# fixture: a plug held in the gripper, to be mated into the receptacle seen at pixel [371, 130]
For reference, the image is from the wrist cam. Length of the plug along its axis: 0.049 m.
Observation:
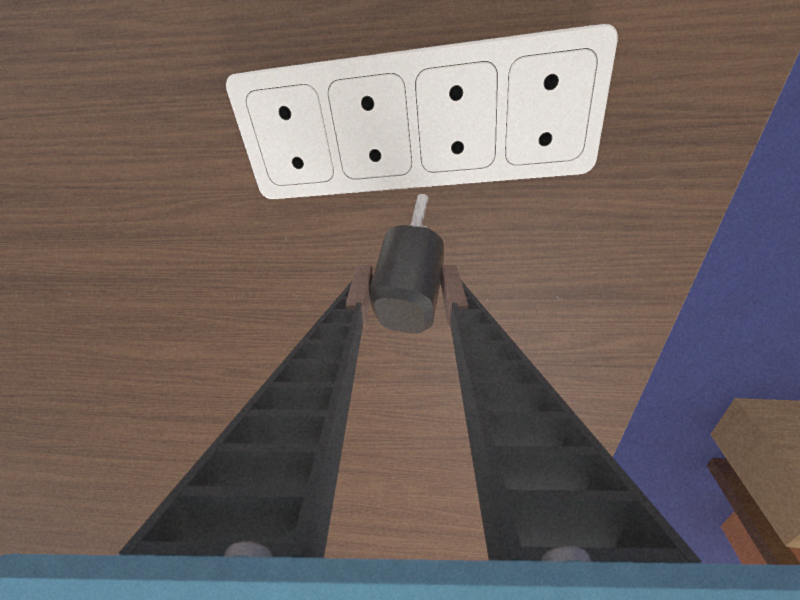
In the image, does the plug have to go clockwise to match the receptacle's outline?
No.

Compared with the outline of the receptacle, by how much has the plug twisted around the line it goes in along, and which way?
Clockwise, 5°.

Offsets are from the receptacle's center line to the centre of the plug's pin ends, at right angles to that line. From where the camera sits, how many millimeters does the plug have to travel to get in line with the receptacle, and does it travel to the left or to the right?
30.8 mm, to the left

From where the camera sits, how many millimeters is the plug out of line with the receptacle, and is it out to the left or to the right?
30.8 mm, to the right

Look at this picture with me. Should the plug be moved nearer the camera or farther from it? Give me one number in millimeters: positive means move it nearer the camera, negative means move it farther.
+21.4 mm

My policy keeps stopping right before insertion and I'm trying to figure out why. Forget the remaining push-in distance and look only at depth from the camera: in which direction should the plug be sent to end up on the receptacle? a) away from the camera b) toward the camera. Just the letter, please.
b

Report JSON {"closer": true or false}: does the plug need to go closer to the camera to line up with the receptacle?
{"closer": true}

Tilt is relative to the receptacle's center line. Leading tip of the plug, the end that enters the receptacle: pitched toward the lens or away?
Toward the lens

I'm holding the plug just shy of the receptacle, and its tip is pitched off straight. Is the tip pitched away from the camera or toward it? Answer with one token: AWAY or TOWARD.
TOWARD

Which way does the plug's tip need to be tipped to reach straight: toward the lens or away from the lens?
Away from the lens, by 27°.
